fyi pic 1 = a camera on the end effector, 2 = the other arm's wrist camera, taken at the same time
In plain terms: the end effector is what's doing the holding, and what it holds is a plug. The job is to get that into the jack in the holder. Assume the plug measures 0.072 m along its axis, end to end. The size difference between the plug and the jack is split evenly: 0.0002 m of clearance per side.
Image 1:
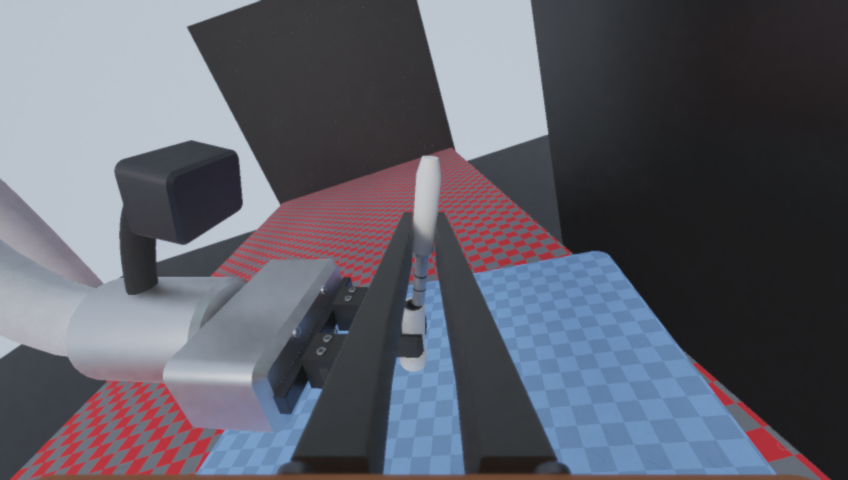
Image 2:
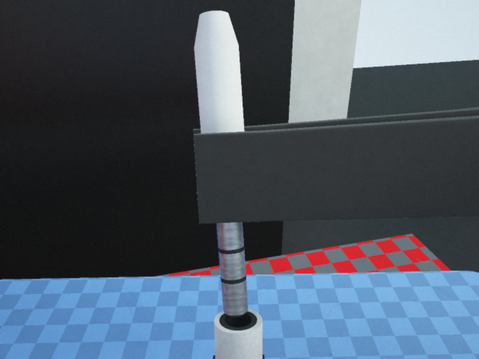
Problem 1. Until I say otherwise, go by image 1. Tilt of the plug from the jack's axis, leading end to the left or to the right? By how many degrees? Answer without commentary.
left, 4°

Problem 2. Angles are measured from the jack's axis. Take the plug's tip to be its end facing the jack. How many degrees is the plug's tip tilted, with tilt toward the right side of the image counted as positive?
-4°

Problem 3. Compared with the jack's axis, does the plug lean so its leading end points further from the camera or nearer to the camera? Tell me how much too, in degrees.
nearer, 3°

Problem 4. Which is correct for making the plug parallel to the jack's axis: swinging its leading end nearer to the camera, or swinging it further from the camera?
further

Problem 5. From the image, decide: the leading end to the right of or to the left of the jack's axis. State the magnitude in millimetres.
right, 2.4 mm

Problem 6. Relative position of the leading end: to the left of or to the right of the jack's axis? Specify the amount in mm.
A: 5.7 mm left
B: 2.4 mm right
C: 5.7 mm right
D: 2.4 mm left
B
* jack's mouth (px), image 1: [413, 304]
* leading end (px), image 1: [418, 303]
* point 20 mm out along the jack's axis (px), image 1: [413, 271]
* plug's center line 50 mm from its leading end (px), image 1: [426, 208]
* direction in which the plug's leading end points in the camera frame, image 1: [-0.08, 0.90, 0.43]
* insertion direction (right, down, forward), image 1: [-0.01, 0.88, 0.47]
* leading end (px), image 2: [236, 313]
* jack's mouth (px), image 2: [238, 319]
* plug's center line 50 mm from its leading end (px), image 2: [221, 112]
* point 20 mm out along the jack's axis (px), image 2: [237, 242]
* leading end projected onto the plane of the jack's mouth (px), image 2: [236, 314]
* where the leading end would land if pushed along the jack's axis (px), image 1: [418, 304]

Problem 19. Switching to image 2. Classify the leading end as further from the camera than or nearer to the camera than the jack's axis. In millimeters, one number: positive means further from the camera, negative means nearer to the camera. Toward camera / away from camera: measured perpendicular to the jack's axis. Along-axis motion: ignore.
2.3

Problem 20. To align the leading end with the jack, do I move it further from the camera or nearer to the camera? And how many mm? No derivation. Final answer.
nearer, 2.3 mm
